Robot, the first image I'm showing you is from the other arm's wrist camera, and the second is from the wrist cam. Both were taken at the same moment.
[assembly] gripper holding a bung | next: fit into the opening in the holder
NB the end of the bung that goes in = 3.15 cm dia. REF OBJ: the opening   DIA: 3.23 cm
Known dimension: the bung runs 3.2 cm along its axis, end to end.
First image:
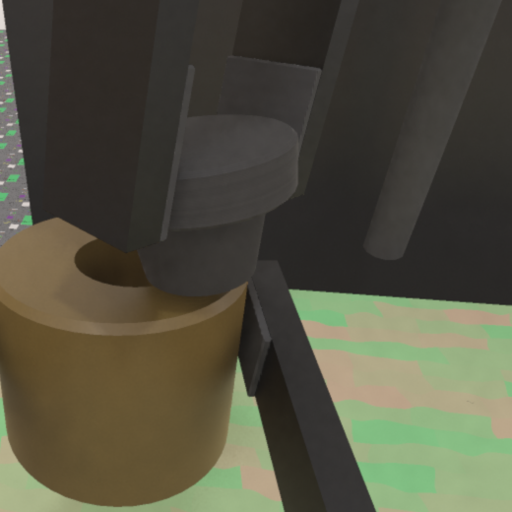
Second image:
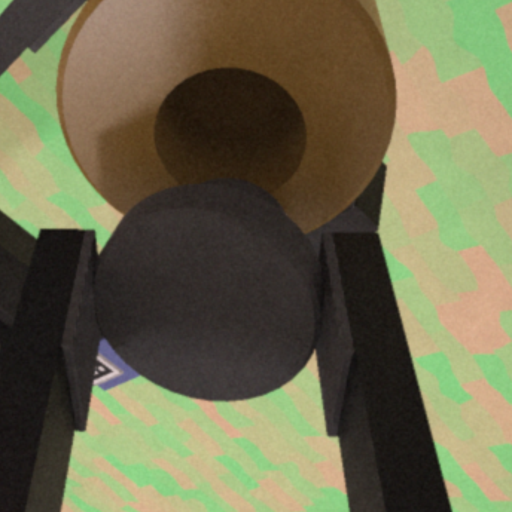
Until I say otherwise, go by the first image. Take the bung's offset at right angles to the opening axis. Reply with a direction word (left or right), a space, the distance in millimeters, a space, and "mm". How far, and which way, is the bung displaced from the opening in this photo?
right 17.0 mm
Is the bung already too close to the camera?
Yes
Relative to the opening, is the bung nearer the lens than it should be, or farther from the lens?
Nearer
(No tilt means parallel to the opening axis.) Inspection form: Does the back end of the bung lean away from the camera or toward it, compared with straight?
The back end leans 2° toward the camera.
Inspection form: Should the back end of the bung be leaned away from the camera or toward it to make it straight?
The back end should be leaned 2° away from the camera.
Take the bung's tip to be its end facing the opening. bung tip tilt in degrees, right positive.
8
